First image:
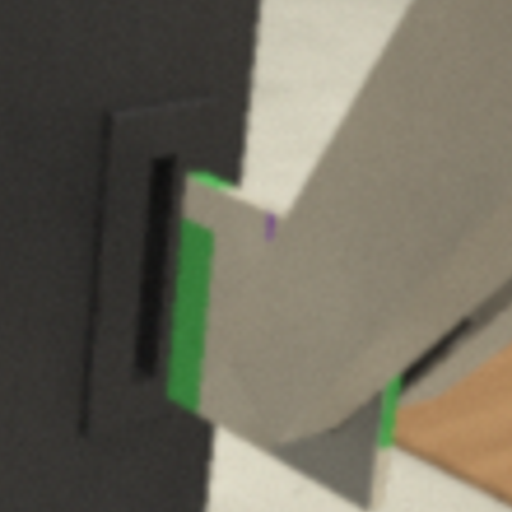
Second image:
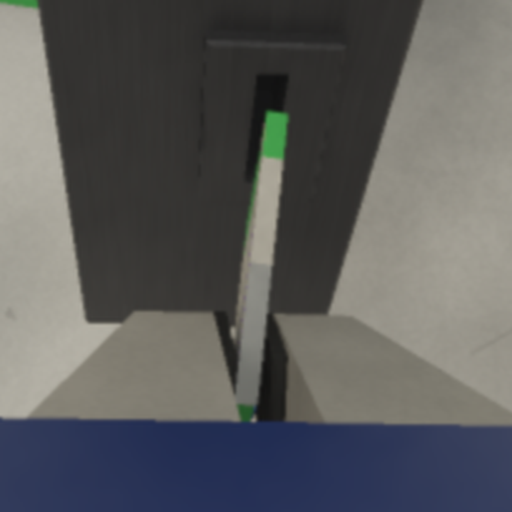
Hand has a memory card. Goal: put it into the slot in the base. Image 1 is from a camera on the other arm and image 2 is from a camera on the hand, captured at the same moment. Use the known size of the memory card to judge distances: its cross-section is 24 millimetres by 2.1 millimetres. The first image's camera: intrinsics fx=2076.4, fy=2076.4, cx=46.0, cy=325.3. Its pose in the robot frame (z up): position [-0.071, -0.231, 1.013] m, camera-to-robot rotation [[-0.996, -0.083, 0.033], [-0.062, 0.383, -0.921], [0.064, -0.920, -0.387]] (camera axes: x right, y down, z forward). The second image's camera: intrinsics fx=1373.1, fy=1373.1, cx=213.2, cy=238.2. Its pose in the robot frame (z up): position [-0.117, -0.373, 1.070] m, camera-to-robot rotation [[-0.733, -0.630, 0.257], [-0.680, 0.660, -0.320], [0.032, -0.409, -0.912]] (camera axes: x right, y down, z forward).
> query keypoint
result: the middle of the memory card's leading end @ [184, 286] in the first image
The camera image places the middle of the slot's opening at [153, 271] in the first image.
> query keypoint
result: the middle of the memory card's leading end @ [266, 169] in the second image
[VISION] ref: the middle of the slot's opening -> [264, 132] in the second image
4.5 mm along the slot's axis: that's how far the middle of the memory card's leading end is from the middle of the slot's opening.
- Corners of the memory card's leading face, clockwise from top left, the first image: [185, 174], [202, 172], [182, 392], [166, 395]
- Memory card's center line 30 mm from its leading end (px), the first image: [377, 384]
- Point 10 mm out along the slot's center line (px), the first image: [218, 303]
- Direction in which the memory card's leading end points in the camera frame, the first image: [-0.54, -0.32, 0.78]
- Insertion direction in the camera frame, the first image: [-0.62, -0.34, 0.71]
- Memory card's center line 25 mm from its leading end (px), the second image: [243, 379]
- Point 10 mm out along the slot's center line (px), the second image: [264, 213]
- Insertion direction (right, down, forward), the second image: [0.02, -0.91, 0.41]
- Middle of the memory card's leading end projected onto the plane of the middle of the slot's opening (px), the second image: [266, 132]
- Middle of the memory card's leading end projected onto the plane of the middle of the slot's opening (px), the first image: [155, 271]

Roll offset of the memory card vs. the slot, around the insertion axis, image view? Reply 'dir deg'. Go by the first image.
cw 1.5

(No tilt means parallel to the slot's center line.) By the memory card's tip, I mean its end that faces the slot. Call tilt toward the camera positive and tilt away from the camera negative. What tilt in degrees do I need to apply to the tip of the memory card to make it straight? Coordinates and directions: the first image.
+6.1°

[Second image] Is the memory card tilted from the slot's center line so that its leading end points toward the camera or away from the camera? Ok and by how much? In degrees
Away, 2.9°

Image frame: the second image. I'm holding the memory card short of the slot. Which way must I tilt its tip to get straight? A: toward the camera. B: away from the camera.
A

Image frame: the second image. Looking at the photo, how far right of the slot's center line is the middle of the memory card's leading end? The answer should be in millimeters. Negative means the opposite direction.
0.2
